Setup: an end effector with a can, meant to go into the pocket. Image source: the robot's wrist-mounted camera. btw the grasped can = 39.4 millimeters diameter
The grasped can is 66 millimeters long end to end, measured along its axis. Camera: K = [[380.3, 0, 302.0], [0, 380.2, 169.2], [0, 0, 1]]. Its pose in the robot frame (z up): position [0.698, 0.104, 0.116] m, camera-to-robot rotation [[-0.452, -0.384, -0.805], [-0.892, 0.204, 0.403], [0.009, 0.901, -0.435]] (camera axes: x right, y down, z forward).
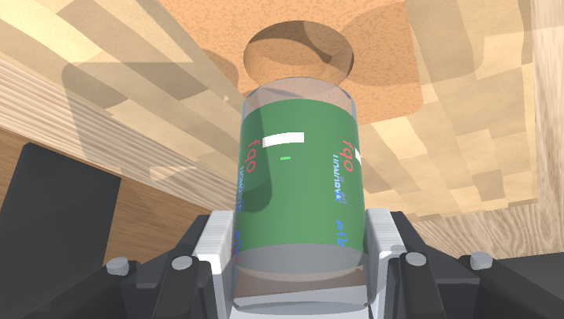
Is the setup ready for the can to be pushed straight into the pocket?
Yes. It's lined up and straight, so slide it straight in.

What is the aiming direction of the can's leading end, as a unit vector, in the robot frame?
[0.00, 0.00, -1.00]

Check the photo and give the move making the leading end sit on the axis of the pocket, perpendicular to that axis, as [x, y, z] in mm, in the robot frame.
[0.2, -0.1, 0.0]

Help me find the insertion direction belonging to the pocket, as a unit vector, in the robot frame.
[0.00, 0.00, -1.00]
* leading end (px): (299, 109)
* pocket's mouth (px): (298, 63)
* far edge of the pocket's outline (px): (298, 96)
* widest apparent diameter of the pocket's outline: 110 px
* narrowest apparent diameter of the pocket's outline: 76 px
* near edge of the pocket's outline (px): (298, 20)
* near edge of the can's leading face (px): (298, 76)
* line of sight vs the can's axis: 55°
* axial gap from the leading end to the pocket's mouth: 21 mm
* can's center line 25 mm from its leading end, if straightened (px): (299, 174)
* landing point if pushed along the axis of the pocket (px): (298, 64)
